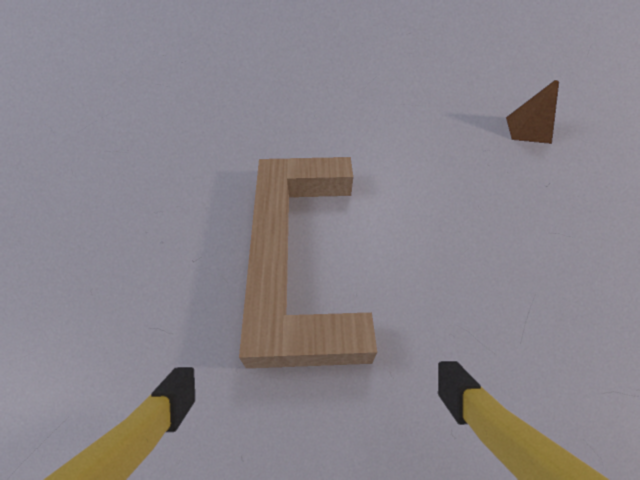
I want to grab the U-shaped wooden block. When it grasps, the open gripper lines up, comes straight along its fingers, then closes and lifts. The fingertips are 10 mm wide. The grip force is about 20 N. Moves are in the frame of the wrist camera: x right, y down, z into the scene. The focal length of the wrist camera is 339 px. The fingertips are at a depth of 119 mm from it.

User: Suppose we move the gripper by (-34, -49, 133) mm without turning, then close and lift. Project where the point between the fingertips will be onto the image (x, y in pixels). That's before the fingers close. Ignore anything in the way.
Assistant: (273, 241)

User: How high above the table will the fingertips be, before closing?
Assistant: 9 mm

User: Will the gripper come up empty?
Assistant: No.
